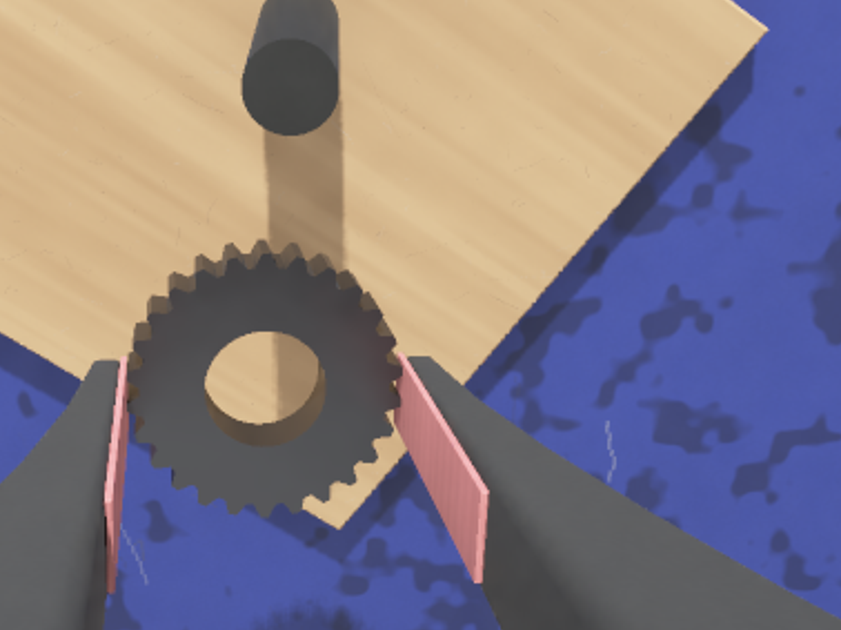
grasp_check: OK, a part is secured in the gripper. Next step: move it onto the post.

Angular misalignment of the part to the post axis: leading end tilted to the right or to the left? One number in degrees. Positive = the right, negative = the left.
-6

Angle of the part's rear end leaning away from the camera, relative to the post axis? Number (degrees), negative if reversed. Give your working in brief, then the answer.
Leading end at (260, 369)
10 mm back along its center line: (267, 397)
If it were straight, that would be at (255, 410)
The difference has a component of 13.7 px nearer to the camera
At about 7.62 px/mm, that's 13.7 / 7.62 = 1.8 mm
Its rear end leans asin(1.8 / 10) = 10° that way, so its leading end points further from the camera
Answer: -10

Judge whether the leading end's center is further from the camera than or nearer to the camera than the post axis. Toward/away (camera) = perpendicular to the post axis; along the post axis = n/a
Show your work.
Leading end at (260, 369), post at (290, 88)
Gap along the axis ≈ 4.8 mm
Pushed straight on, it lands at (262, 351)
Its miss has a component of 263.6 px further from the camera
Scale that way ≈ 7.86 px/mm
Offset = 263.6 / 7.86 = 33.5 mm
Answer: further
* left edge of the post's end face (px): (241, 82)
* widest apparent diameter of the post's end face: 99 px
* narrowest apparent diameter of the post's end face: 97 px
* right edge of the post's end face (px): (339, 94)
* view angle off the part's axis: 19°
